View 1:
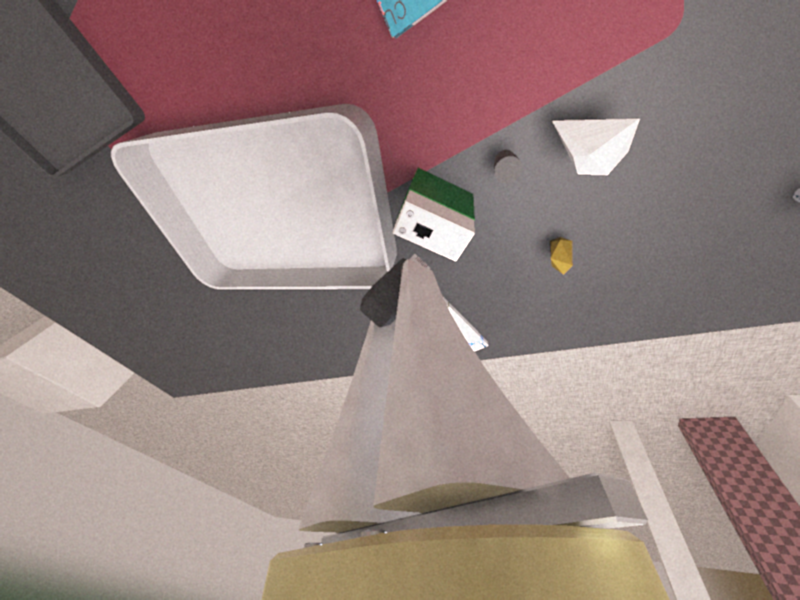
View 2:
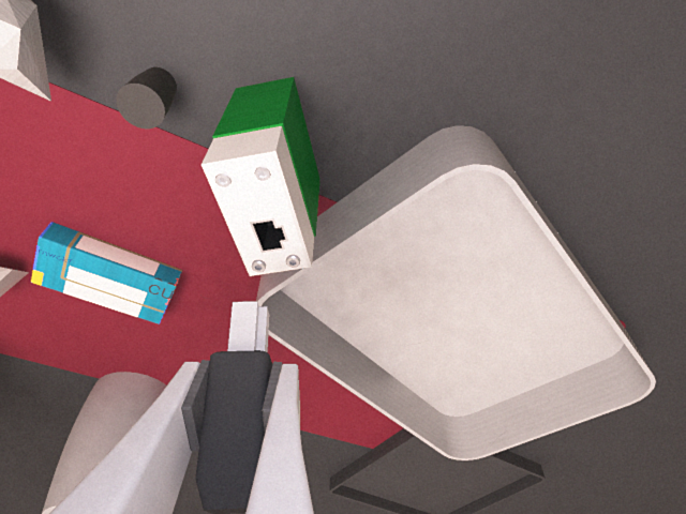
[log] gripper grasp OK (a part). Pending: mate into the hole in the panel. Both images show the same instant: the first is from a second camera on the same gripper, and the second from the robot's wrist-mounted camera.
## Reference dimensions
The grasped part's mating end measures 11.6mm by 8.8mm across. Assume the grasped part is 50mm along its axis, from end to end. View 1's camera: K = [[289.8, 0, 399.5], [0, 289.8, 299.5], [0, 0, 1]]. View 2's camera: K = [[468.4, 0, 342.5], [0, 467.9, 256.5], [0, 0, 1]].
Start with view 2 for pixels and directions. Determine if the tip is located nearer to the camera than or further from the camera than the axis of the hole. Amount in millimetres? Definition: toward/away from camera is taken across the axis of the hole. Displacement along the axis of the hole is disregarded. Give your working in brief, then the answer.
View 2: tip at (248, 310), hole at (267, 236)
View 1: tip at (419, 264), hole at (423, 230)
Let g be the gap along the axis, d the offset away from view 2's camera, and s the offset to the right in view 2
s ≈ -1.0 mm
In view 2 it looks 21.6 mm out along the axis: 0.62 g + 0.78 d = 21.6
In view 1 it looks 18.1 mm out along the axis: 0.48 g - 0.56 d + 0.68 s = 18.1
Solving: g = 37.1 mm, d = -1.8 mm
Final answer: 1.8 mm nearer

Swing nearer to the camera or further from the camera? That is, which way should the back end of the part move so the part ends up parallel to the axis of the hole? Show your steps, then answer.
If it were straight, the part would be seen about 48° from end-on
It's seen about 64° from end-on
Its back end leans 64 - 48 = 16° further from the camera, so its tip points nearer to the camera
Final answer: Nearer

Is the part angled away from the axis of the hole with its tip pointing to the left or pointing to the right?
Left

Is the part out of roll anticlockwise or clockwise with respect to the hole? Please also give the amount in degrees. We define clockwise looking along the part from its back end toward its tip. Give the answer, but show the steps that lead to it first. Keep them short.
Across its tip, its midline runs from (232, 311) to (264, 310)
Matched to the hole, that would run from (233, 312) to (263, 308)
So it's rolled about 11° clockwise
Final answer: 11 degrees clockwise

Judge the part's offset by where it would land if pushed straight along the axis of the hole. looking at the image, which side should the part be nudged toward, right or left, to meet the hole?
right

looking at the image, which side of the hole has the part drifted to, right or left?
left
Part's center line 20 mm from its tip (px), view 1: (404, 281)
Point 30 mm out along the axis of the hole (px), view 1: (417, 256)
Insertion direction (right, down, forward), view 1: [0.17, -0.66, 0.73]
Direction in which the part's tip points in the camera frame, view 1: [0.43, -0.50, 0.75]
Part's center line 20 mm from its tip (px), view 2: (243, 380)
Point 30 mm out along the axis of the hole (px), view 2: (254, 297)
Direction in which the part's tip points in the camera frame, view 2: [-0.04, -0.84, 0.54]
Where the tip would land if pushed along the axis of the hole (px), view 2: (265, 231)
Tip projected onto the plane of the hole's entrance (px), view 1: (426, 231)
